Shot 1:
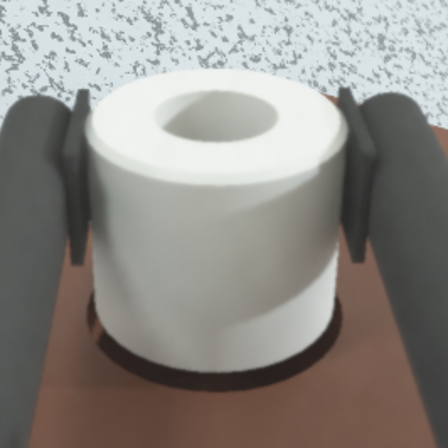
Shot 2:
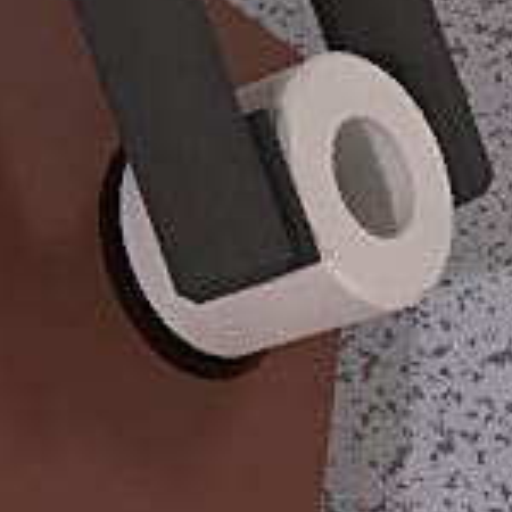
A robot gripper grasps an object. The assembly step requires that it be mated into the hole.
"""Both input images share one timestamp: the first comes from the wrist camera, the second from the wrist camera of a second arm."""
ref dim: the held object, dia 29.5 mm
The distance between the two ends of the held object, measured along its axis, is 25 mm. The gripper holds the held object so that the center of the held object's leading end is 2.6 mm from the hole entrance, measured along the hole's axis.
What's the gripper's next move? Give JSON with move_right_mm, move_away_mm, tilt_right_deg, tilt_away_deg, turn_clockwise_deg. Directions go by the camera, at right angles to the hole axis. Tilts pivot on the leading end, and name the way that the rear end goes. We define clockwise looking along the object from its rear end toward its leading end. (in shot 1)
{"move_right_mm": 0.0, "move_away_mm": 1.0, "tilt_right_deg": 0, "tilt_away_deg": 0, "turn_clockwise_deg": 0}

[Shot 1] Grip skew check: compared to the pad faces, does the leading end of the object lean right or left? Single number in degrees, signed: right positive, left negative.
0
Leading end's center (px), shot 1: (213, 294)
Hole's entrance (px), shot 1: (214, 306)
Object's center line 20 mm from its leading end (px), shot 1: (215, 152)
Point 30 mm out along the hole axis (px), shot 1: (215, 90)
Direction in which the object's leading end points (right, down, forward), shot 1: [0.00, 0.88, 0.47]
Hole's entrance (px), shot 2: (196, 250)
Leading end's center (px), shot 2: (209, 236)
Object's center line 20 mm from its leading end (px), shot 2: (340, 189)
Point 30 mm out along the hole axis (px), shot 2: (396, 178)
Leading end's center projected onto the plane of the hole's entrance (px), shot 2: (193, 242)
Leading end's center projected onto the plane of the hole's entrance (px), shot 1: (213, 311)
